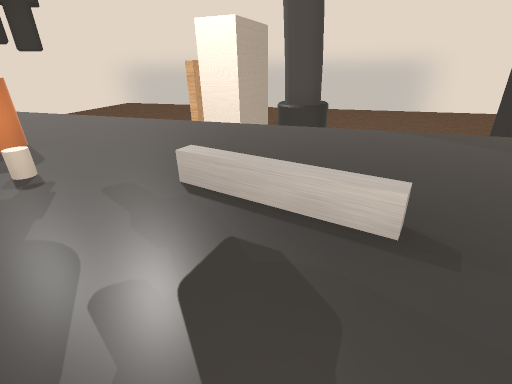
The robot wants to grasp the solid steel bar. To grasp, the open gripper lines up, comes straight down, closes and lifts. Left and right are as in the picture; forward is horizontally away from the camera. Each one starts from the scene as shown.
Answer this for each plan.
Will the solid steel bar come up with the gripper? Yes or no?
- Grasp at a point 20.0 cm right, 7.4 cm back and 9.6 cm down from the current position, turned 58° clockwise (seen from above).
Yes
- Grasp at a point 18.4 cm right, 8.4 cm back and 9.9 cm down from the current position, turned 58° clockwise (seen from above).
Yes
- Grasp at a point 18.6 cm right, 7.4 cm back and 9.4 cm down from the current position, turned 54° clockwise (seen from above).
Yes
